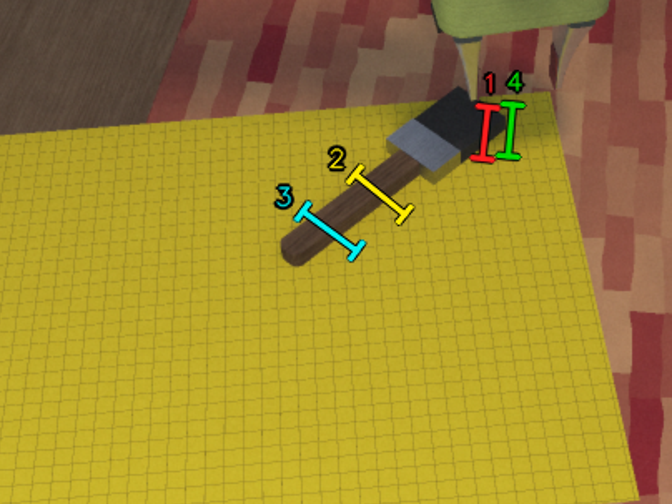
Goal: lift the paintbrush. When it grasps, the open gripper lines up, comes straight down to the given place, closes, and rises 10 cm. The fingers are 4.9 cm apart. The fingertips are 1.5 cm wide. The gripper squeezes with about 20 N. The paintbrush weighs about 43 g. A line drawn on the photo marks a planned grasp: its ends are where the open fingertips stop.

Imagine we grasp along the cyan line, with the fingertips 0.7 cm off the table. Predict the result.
It's held firmly, and lifts cleanly.
